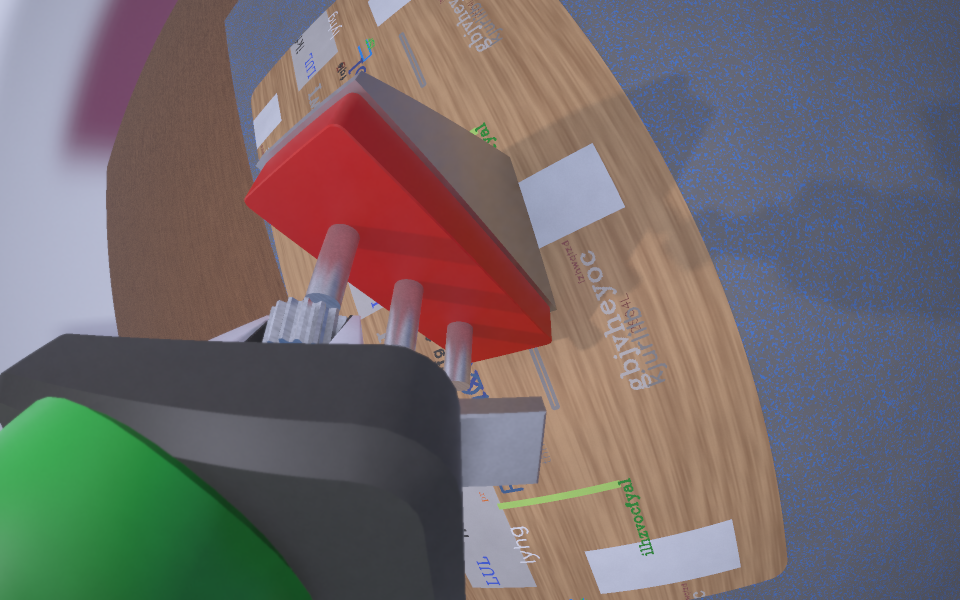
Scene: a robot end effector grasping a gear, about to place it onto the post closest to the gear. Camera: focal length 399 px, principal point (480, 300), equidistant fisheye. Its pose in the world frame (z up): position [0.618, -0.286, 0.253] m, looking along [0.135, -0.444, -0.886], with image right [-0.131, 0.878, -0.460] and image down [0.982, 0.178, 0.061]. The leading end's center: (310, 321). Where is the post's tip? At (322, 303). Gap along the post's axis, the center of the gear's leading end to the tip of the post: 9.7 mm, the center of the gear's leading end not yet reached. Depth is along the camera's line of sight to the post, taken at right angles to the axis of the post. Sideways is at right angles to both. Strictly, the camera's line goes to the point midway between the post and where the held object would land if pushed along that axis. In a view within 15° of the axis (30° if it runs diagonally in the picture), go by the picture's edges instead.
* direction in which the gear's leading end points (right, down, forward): [-0.04, -0.82, 0.57]
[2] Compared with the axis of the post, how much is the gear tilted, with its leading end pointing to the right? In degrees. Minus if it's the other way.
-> -3
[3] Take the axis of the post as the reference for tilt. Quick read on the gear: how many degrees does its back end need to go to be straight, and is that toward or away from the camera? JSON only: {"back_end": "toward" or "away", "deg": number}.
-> {"back_end": "away", "deg": 3}
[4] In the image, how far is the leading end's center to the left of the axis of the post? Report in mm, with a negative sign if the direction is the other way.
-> 2.4
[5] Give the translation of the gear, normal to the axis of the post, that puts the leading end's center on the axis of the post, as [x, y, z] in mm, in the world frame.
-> [3.0, -1.0, -3.3]
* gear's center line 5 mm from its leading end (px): (307, 334)
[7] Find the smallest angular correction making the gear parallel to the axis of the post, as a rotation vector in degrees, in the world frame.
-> [3, 0, -3]
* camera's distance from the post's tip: 14.2 cm
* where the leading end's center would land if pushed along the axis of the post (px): (317, 296)
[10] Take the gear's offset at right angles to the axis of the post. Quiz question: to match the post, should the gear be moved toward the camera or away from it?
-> Away from it
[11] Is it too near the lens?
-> Yes
